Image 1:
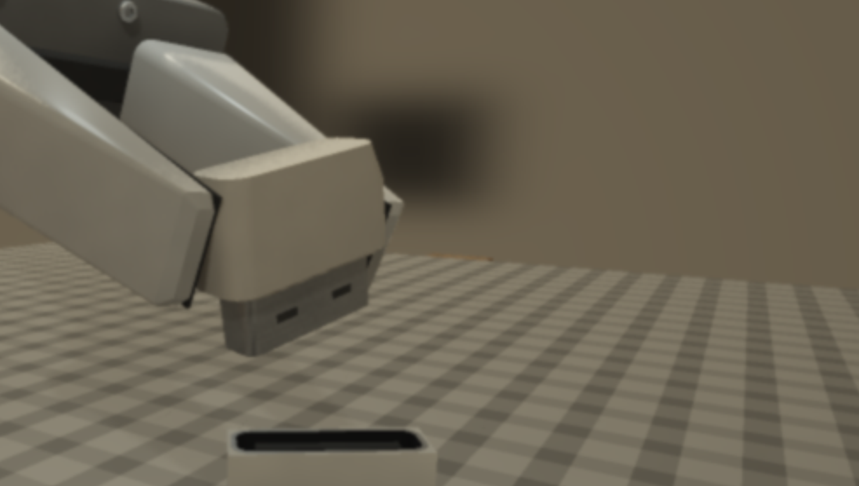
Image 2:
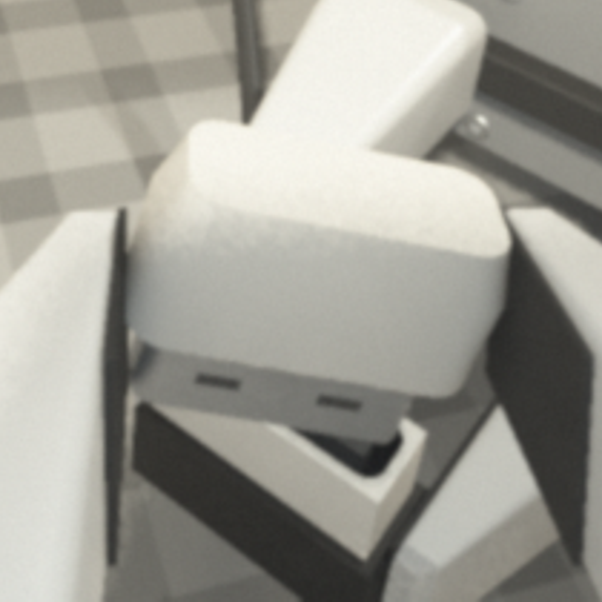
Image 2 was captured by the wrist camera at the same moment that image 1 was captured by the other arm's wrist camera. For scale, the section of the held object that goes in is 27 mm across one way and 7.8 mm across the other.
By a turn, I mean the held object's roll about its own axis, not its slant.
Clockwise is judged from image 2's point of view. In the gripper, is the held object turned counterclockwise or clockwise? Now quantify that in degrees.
1° counterclockwise
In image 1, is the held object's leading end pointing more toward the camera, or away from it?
Away
